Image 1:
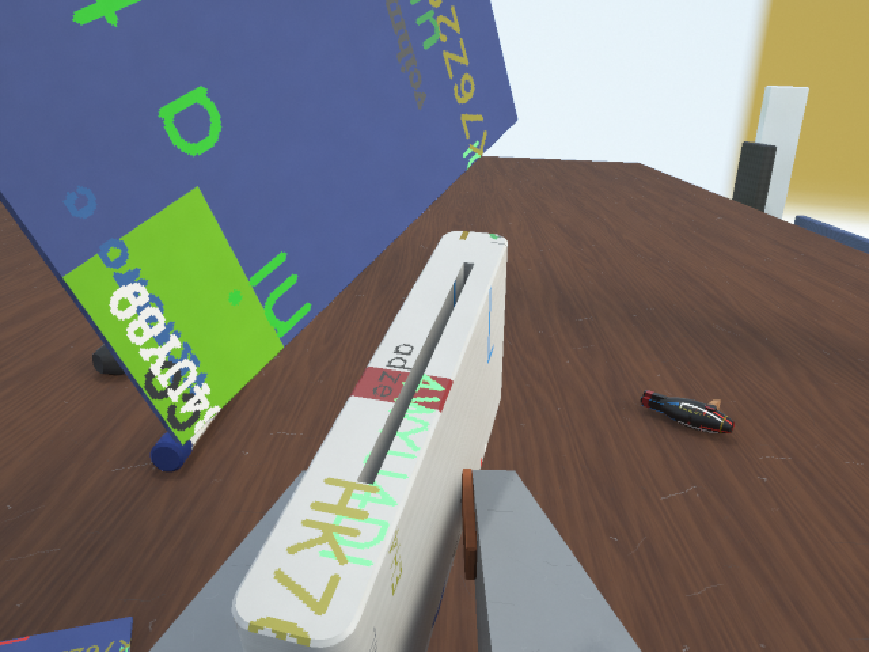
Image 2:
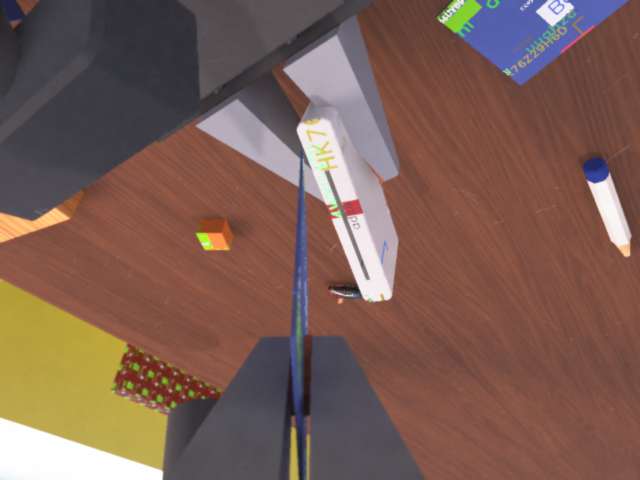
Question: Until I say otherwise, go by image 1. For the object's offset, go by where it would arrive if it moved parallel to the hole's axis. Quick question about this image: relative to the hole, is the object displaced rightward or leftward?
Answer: It's displaced leftward.

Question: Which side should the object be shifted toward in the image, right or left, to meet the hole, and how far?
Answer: Right, 4.0 mm

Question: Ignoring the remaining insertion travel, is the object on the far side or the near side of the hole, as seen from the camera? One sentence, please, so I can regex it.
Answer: It is on the near side.

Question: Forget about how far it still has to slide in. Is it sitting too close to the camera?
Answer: Yes

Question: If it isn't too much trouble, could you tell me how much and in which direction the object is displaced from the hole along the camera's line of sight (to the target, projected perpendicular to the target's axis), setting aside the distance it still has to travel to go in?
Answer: 23.3 mm toward the camera

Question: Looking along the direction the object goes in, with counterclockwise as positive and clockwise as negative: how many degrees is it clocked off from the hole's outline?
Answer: -17.9°

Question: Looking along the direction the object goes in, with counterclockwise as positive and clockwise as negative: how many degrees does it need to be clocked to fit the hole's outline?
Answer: 17.9°

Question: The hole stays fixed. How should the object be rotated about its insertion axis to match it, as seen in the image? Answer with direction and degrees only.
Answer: counterclockwise 17.9 degrees

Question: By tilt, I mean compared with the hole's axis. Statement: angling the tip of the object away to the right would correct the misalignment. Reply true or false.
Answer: false

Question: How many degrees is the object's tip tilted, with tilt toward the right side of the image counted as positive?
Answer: 15.7°
